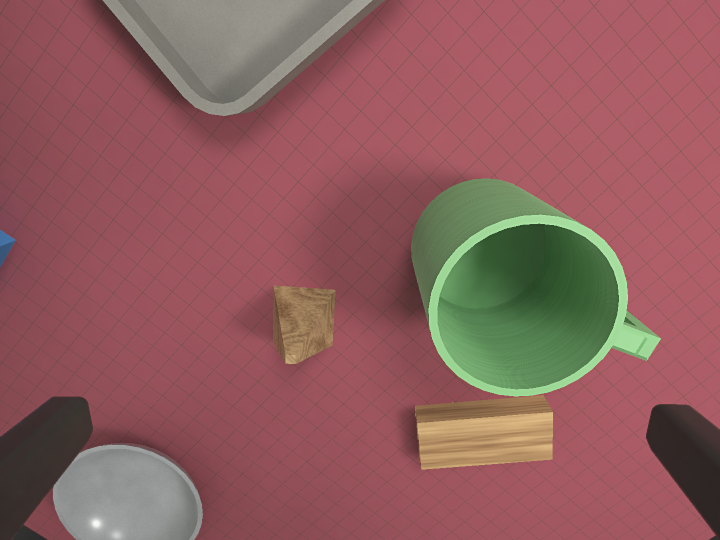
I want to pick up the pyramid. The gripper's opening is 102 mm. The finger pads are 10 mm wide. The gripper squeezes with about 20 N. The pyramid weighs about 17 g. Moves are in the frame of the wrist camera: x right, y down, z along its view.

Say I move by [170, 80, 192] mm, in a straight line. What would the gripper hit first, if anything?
Nothing
